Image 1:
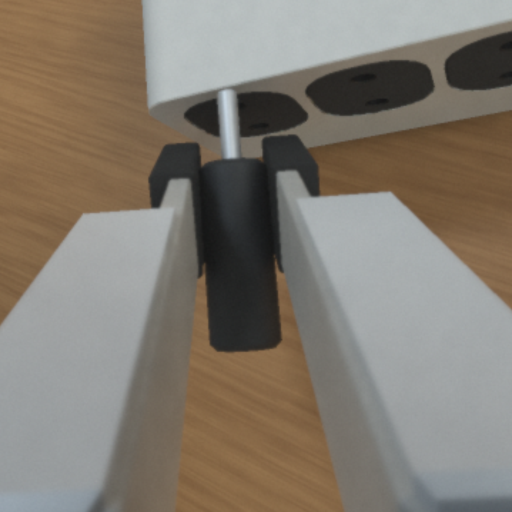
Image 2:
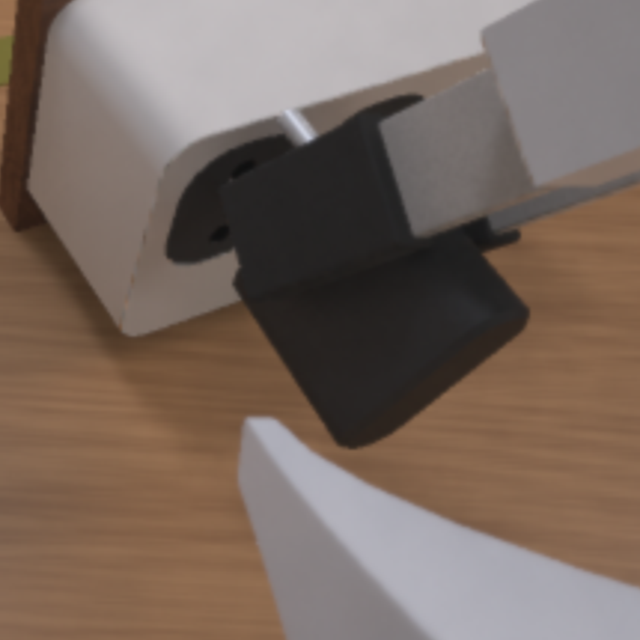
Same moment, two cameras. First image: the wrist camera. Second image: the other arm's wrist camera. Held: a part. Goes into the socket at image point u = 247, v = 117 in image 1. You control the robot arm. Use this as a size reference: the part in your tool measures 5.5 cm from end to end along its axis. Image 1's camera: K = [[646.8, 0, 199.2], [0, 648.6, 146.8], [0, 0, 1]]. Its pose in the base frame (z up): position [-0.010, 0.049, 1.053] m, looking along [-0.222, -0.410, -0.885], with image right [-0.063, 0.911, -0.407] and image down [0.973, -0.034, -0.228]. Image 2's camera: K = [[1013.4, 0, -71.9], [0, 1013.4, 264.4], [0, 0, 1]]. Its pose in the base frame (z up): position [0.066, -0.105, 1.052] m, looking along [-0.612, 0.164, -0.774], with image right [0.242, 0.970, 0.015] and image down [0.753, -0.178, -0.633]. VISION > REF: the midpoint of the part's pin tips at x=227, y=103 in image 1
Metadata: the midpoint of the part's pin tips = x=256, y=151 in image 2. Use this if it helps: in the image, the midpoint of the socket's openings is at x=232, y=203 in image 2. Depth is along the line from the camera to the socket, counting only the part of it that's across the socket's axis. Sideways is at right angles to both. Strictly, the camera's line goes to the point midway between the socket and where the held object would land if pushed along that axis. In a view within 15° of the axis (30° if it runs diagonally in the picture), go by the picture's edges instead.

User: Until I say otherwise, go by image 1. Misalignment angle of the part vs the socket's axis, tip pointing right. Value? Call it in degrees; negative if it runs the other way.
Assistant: 1

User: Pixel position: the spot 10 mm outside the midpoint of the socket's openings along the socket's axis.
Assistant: x=251, y=154

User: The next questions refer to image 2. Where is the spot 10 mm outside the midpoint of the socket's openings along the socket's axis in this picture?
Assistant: x=260, y=237

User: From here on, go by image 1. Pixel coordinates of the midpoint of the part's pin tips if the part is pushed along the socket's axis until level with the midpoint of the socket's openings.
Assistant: x=227, y=99

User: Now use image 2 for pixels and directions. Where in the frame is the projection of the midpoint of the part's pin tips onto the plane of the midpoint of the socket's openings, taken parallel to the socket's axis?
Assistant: x=253, y=148

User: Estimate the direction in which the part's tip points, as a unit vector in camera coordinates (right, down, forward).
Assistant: [-0.35, -0.77, 0.54]

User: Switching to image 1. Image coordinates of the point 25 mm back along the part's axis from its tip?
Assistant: x=235, y=207

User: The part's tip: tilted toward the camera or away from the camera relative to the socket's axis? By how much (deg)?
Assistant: 4° toward

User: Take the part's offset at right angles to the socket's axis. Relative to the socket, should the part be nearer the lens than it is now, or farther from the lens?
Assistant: Farther

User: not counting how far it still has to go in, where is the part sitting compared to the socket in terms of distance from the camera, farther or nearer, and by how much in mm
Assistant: nearer, 14.9 mm

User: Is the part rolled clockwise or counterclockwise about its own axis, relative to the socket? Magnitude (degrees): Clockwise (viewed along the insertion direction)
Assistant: 20° clockwise

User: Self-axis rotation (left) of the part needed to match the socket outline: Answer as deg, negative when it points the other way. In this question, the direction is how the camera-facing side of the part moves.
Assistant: 20

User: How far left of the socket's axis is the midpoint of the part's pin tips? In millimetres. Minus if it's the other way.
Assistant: 4.6

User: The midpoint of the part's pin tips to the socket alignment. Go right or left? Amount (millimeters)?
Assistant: 4.6 mm right

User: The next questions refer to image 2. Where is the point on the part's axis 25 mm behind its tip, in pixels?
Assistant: x=329, y=249
